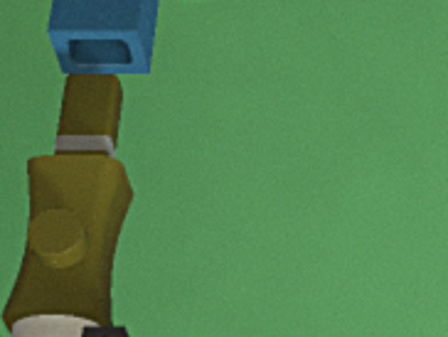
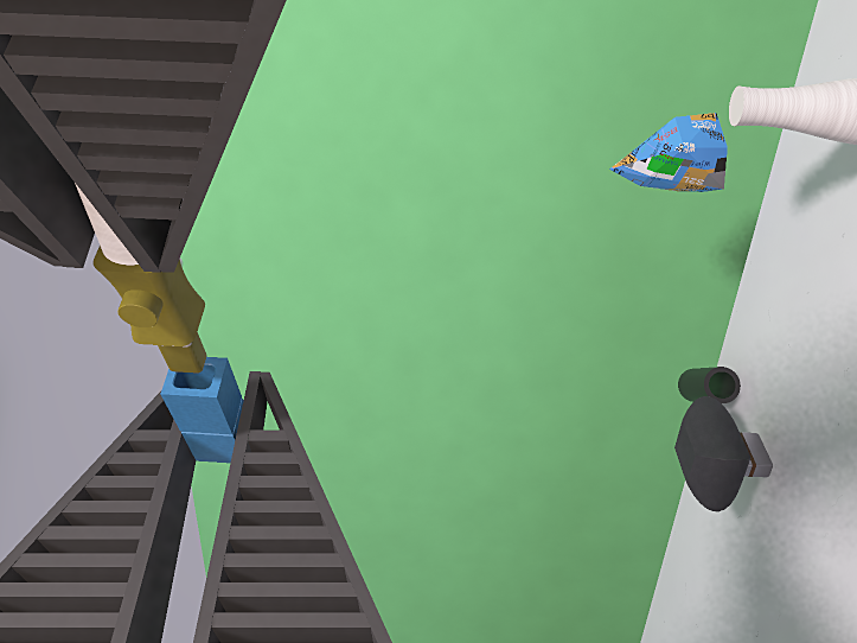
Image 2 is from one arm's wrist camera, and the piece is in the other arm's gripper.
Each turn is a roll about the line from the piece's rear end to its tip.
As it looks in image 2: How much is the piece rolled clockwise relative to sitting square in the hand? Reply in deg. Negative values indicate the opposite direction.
0

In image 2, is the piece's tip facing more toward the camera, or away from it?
Away
